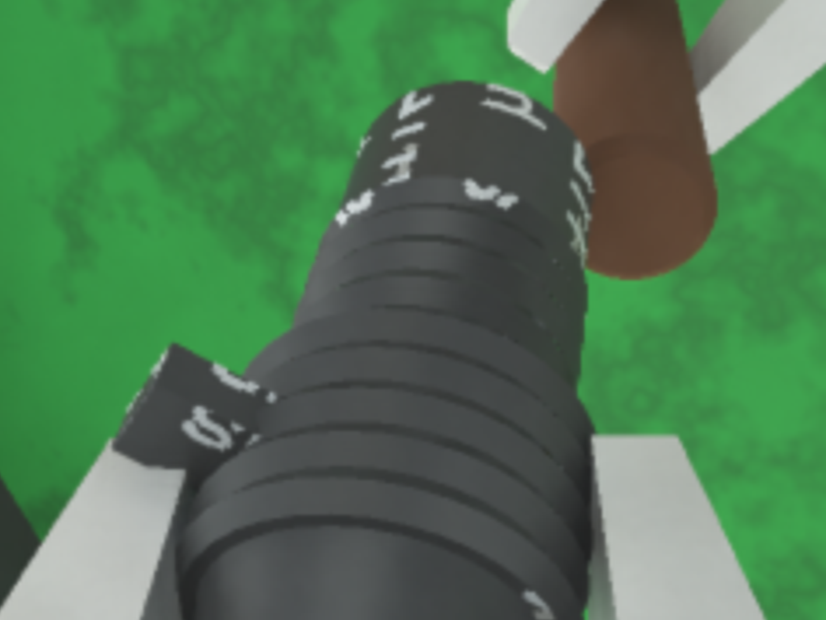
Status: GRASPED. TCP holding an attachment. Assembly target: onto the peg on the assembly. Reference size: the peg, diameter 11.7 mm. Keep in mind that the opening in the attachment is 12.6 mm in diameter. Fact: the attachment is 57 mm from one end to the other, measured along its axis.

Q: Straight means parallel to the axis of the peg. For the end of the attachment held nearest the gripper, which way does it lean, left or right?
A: left
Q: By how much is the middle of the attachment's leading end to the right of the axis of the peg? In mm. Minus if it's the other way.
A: -11.0
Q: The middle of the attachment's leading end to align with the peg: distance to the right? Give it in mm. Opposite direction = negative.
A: 11.0
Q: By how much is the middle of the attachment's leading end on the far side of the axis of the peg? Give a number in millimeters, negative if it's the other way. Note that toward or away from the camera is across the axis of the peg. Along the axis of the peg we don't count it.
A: -3.4
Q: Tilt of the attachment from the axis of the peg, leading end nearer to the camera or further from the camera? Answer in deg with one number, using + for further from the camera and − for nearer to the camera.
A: -9
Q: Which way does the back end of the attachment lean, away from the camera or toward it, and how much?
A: Away from the camera, 9 degrees.
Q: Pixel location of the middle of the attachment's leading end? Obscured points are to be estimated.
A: [474, 183]
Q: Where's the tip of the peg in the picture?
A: [634, 216]
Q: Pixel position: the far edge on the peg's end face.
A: [631, 274]
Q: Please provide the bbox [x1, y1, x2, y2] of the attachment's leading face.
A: [358, 78, 593, 275]
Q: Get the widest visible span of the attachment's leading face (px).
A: 238
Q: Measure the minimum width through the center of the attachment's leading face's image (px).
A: 194
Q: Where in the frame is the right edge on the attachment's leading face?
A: [593, 189]
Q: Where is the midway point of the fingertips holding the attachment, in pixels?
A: [397, 472]
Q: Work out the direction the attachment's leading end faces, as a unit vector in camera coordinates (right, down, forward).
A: [0.14, -0.71, 0.69]
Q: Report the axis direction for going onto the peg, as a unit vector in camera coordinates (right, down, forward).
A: [0.07, -0.59, 0.80]
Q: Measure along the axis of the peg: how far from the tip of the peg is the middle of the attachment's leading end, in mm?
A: 1.8 mm
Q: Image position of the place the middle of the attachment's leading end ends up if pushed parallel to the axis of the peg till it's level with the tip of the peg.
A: [476, 171]
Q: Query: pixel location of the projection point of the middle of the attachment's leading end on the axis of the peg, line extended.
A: [635, 229]
